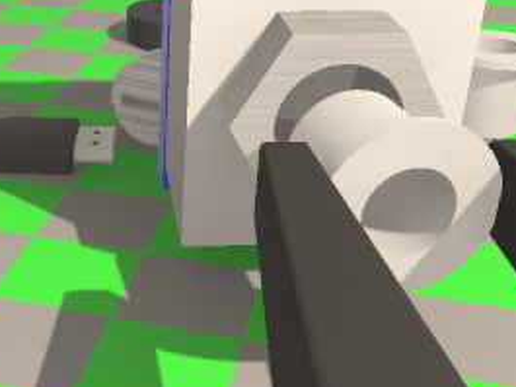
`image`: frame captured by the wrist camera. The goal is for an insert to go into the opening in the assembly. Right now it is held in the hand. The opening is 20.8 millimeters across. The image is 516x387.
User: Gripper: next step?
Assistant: Swing the insert's rear end 8.2° left, pivoting on its leading end. Shift the insert 1 mm up in the image. Then slide it straight in.
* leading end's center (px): (346, 149)
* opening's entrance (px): (338, 126)
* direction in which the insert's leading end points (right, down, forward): [-0.15, -0.47, 0.87]
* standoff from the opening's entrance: 7 mm
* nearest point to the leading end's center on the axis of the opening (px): (349, 142)
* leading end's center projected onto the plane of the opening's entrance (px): (336, 132)
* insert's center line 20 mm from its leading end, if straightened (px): (384, 210)
